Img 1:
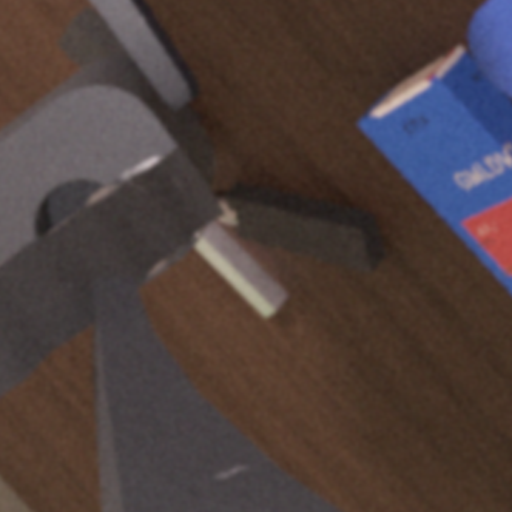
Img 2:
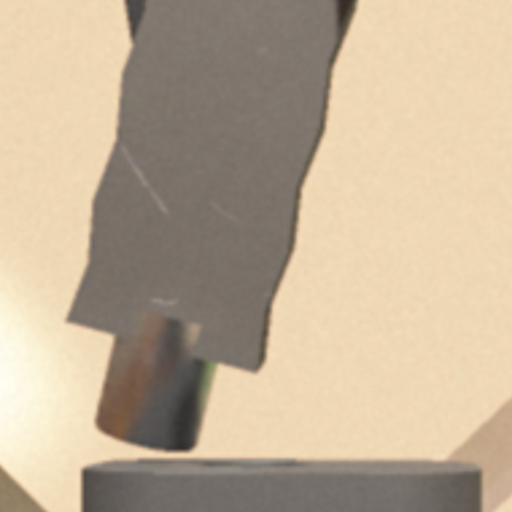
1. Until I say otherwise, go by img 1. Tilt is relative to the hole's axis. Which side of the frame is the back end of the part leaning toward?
Left
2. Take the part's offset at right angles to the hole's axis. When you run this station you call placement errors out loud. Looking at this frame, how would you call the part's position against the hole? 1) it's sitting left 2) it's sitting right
2
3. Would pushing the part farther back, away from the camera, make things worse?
No
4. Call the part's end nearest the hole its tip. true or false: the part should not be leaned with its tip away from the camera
false
